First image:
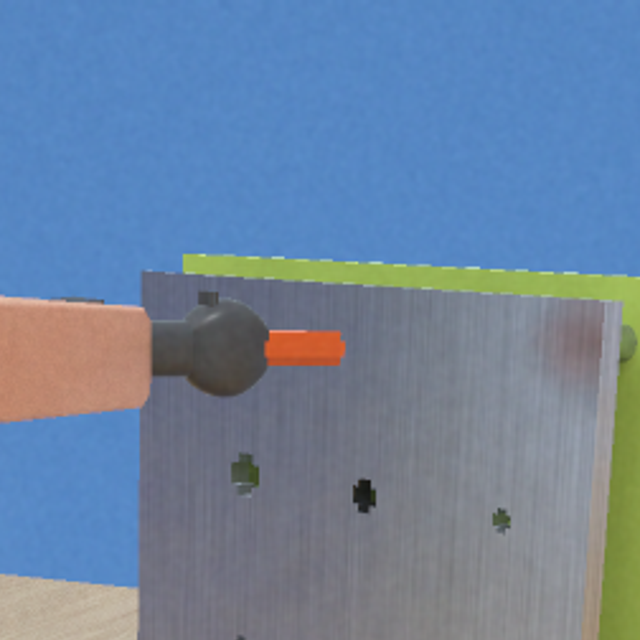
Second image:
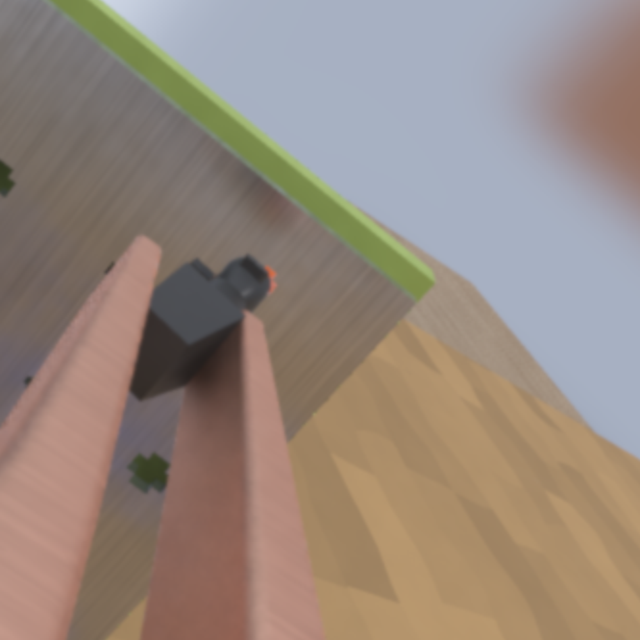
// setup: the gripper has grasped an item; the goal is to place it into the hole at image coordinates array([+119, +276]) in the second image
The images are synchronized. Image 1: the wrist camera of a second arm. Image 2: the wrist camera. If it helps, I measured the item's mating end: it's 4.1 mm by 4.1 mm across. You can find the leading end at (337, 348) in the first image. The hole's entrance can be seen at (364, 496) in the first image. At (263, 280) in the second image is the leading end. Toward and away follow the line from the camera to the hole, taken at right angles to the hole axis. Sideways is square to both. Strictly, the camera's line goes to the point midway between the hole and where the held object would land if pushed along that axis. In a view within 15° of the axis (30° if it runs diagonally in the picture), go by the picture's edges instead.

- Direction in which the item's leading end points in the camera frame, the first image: [0.86, -0.11, 0.49]
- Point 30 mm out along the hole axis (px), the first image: (198, 509)
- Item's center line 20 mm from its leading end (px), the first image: (192, 348)
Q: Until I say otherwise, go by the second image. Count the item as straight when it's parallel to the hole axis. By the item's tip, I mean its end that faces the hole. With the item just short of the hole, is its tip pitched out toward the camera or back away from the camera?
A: Back away from the camera
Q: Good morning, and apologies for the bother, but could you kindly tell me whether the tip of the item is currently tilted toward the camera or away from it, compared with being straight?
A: Away
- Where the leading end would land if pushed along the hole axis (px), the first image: (456, 347)
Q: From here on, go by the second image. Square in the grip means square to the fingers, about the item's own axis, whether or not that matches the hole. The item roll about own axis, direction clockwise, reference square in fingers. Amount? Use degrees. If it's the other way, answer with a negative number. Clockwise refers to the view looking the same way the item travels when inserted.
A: 0
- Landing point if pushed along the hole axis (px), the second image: (274, 242)
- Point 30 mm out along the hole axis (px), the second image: (72, 336)
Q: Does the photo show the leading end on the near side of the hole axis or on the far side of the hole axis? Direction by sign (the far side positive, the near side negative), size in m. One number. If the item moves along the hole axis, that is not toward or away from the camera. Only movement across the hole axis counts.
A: -0.0188
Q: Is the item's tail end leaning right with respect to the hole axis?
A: No
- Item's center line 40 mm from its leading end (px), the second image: (165, 336)
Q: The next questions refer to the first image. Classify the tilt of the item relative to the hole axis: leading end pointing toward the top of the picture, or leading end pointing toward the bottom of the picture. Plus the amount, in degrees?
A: Down, 1°
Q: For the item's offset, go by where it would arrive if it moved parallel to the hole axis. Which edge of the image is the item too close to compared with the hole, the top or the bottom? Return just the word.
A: top
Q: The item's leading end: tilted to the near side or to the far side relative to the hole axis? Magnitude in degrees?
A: Near side, 13°
